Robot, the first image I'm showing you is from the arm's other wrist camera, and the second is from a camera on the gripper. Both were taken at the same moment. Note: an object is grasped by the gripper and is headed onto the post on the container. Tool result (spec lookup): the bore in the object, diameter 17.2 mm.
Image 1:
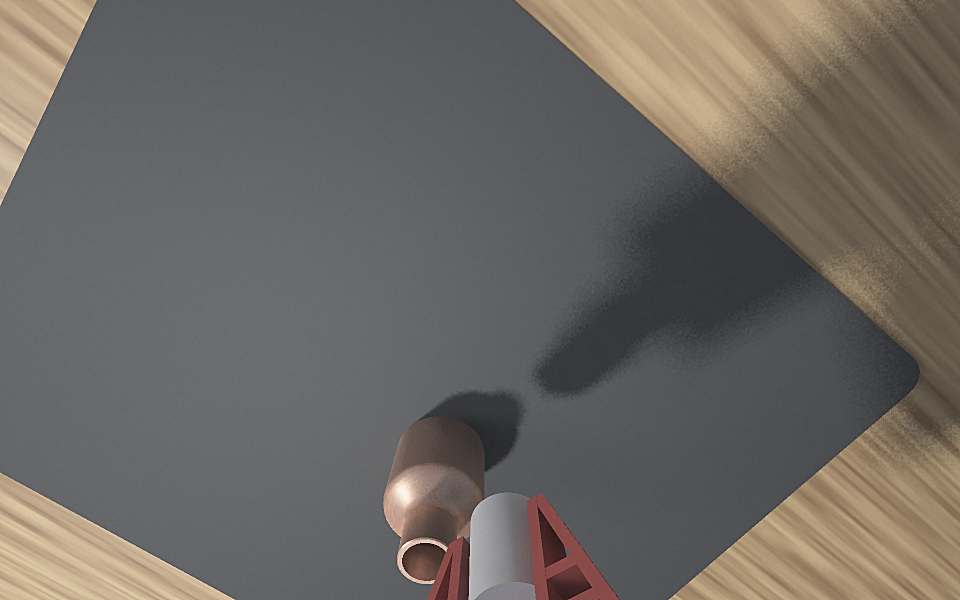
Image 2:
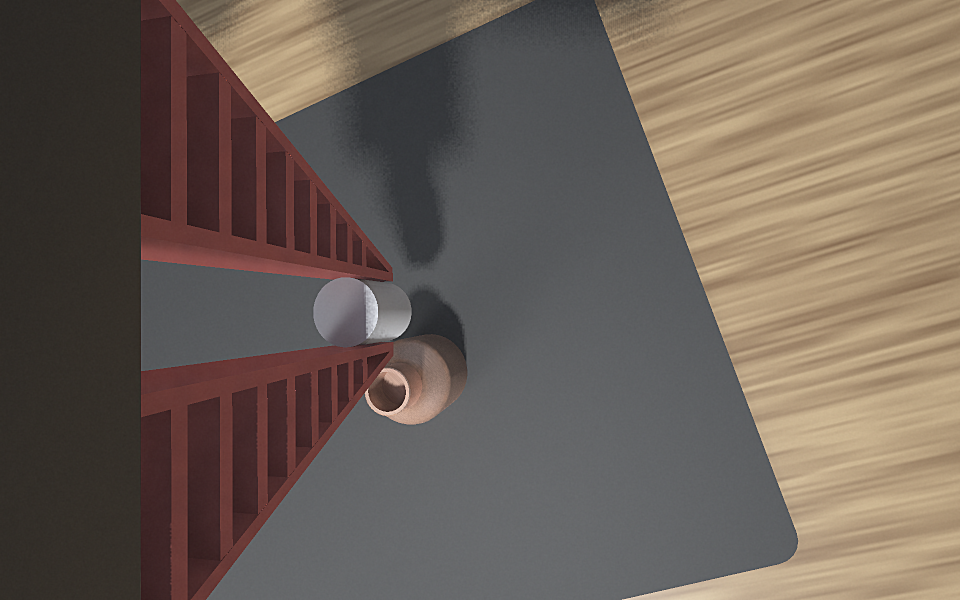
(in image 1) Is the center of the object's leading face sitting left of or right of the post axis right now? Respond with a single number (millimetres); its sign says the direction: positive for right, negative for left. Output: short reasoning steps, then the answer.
Leading end at [507, 522], post at [426, 562]
Gap along the axis ≈ 1.5 mm
Pushed straight on, it lands at [506, 518]
Its miss has a component of 78.8 px right
Scale that way ≈ 3.61 px/mm
Offset = 78.8 / 3.61 = 21.8 mm
So: 21.8
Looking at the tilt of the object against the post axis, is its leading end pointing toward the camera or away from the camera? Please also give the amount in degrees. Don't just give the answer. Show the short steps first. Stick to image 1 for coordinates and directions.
Leading end at [507, 522]
20 mm back along its center line: [511, 585]
If it were straight, that would be at [511, 585]
The difference has a component of 0.3 px toward the camera
At about 3.39 px/mm, that's 0.3 / 3.39 = 0.1 mm
Its tail end leans asin(0.1 / 20) = 0° that way
So: 0°
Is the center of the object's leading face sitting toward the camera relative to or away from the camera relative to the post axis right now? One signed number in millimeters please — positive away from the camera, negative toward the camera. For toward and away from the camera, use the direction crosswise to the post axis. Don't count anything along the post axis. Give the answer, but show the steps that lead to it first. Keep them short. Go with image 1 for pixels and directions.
Image 1: leading end at [507, 522], post at [426, 562]
Image 2: leading end at [384, 311], post at [386, 391]
Let g be the gap along the axis, d the offset away from image 1's camera, and s the offset to the right in image 1
s ≈ 21.8 mm
In image 1 it looks -11.6 mm out along the axis: 0.72 g + 0.69 d - 0.07 s = -11.6
In image 2 it looks -24.9 mm across the axis (down is positive): 0.87 d - 0.49 s = -24.9
Solving: g = 1.7 mm, d = -16.3 mm
So: -16.3
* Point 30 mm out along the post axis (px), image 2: [345, 410]
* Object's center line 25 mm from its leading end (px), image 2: [350, 312]
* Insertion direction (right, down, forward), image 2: [0.20, 0.01, 0.98]
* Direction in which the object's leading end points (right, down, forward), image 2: [0.20, 0.02, 0.98]
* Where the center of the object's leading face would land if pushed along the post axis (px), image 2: [385, 311]
